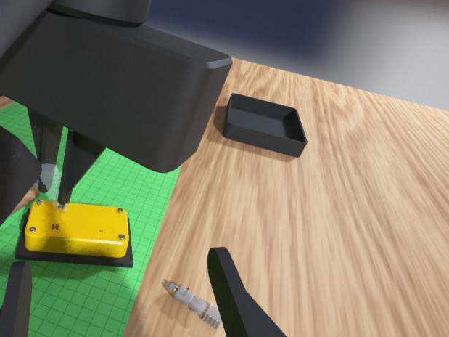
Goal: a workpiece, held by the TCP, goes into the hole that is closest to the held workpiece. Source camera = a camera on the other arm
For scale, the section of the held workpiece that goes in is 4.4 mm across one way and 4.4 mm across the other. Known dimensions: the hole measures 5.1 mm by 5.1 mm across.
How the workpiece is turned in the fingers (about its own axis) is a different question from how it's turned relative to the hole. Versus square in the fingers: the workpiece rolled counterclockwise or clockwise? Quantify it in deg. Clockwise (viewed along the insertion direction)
Unclear from this view: somewhere between 24.0 degrees clockwise and 31.0 degrees counterclockwise. I'd look again from closer, or from another side.
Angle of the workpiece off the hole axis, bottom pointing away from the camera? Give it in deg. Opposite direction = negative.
7.7
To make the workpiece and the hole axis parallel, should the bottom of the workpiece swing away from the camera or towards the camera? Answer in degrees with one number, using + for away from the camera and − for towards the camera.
-7.7
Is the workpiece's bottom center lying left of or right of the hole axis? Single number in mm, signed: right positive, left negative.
5.1
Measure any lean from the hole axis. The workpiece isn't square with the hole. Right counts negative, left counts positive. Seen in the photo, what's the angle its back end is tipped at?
17.1°
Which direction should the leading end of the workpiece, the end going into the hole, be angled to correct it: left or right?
left
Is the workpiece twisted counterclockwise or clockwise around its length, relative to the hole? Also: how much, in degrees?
Hard to tell from this view: probably between 44.0 degrees clockwise and 11.0 degrees counterclockwise. A closer look or another angle would help.
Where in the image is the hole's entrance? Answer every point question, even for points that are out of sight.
x=55, y=226
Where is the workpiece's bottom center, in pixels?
x=63, y=210
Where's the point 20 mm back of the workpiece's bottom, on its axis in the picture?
x=55, y=190
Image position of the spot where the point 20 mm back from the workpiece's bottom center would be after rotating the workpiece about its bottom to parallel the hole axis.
x=65, y=187
